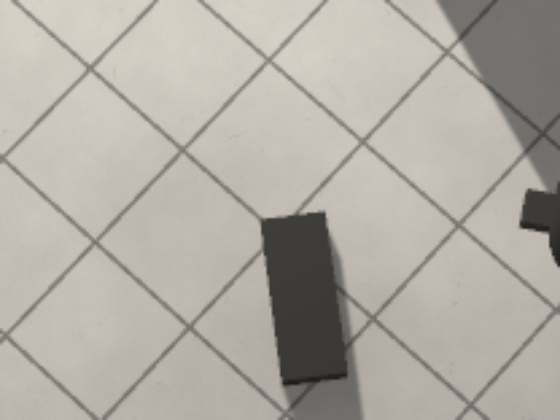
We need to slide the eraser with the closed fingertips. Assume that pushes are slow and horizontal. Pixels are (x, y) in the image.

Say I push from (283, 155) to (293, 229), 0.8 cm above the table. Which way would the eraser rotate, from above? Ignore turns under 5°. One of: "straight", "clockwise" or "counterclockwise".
straight
